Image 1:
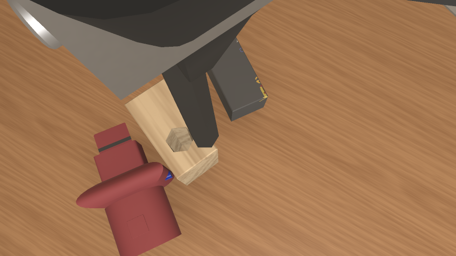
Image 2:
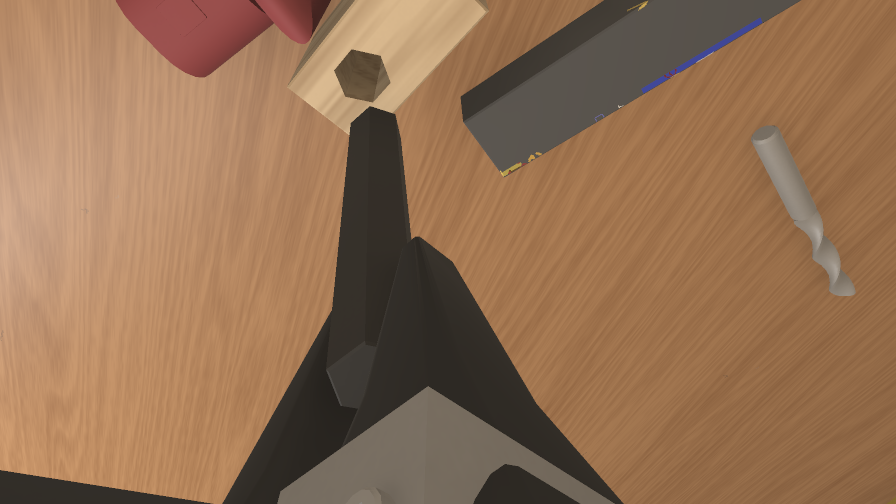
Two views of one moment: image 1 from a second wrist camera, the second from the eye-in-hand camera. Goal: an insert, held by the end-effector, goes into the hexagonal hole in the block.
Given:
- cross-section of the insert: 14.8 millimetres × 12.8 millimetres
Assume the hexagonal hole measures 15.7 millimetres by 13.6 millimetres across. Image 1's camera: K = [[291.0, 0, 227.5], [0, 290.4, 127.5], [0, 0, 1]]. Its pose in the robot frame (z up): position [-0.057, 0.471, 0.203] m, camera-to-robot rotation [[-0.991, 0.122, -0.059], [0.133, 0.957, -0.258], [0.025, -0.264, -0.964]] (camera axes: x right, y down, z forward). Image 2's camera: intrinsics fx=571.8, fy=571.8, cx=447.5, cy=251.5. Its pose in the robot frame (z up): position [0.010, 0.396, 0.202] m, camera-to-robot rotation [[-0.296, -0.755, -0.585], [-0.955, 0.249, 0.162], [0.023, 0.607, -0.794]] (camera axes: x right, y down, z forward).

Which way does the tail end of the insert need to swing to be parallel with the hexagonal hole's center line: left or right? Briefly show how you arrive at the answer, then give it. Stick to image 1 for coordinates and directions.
Leading end at (205, 136)
50 mm back along its center line: (190, 92)
If it were straight, that would be at (198, 104)
The difference has a component of 8.8 px left
At about 2.69 px/mm, that's 8.8 / 2.69 = 3.3 mm
Its tail end leans asin(3.3 / 50) = 4° that way, so its leading end points right
Answer: right
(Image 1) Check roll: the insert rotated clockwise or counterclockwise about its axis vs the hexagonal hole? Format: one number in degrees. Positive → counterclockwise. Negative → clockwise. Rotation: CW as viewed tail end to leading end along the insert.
-8
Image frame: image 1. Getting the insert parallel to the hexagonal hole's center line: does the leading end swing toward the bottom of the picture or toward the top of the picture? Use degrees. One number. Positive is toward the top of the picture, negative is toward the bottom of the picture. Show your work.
Leading end at (205, 136)
50 mm back along its center line: (190, 92)
If it were straight, that would be at (198, 104)
The difference has a component of 12.1 px toward the top of the picture
At about 2.51 px/mm, that's 12.1 / 2.51 = 4.8 mm
Its tail end leans asin(4.8 / 50) = 6° that way, so its leading end points toward the bottom of the picture
Answer: +6
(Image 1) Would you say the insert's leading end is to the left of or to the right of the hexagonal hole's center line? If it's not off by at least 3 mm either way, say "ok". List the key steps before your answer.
Leading end at (205, 136), hexagonal hole at (179, 139)
Gap along the axis ≈ 4.7 mm
Pushed straight in, it lands at (205, 138)
Its miss has a component of 25.8 px right
Scale that way ≈ 1.82 px/mm
Offset = 25.8 / 1.82 = 14.2 mm
Answer: right
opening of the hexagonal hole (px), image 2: (362, 76)
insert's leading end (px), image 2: (376, 130)
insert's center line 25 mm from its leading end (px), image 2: (376, 166)
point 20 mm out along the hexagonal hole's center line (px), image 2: (354, 105)
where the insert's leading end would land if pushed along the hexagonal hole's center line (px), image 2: (377, 123)
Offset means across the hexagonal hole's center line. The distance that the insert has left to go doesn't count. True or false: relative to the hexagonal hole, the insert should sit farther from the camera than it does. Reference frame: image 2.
False
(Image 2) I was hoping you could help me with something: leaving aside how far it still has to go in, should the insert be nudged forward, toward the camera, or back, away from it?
forward
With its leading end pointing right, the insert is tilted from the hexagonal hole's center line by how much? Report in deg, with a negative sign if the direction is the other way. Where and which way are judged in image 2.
-3
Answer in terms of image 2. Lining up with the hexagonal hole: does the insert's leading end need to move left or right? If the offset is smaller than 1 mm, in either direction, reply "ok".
left
